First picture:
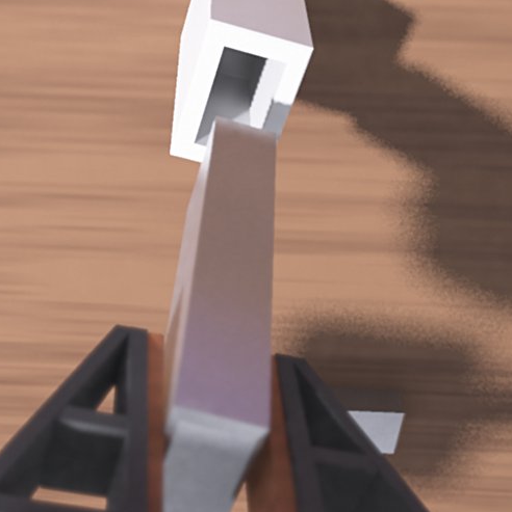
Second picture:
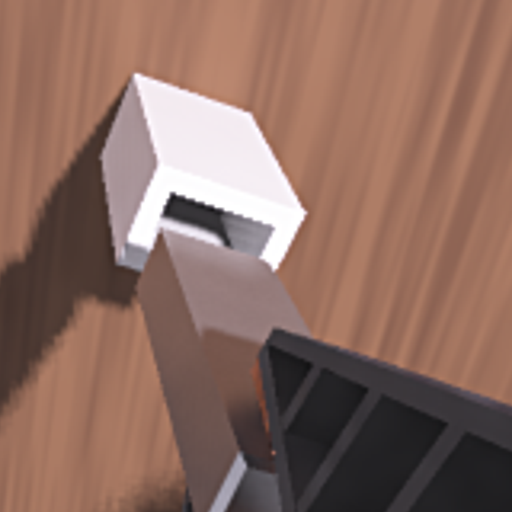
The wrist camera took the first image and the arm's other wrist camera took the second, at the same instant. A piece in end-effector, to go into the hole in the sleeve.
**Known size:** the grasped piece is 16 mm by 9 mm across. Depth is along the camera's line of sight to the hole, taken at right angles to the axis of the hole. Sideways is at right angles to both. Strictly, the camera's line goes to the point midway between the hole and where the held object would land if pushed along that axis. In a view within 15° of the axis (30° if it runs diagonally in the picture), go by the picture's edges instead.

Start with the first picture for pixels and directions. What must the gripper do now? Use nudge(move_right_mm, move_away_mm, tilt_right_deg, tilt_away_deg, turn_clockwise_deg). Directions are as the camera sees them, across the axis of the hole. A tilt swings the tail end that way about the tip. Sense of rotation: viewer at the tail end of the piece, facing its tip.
nudge(1.4, -3.3, 3, 1, 1)
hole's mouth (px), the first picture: [238, 104]
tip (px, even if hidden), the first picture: [230, 169]
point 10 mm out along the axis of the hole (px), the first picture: [239, 134]
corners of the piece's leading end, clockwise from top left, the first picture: [220, 120], [269, 133], [240, 215], [194, 203]
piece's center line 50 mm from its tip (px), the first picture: [206, 398]
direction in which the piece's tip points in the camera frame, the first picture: [0.10, -0.64, 0.76]
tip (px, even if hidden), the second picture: [201, 271]
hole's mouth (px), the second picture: [209, 240]
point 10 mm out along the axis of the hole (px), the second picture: [218, 267]
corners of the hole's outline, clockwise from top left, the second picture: [170, 191], [277, 226], [246, 286], [143, 253]
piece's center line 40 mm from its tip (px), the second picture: [256, 408]
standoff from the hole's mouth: 14.7 mm
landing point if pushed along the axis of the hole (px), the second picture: [188, 230]
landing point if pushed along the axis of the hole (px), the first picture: [230, 123]
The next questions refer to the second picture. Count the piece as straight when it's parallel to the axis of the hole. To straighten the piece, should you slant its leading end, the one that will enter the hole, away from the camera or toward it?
toward
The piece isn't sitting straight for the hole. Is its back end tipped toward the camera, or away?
Toward
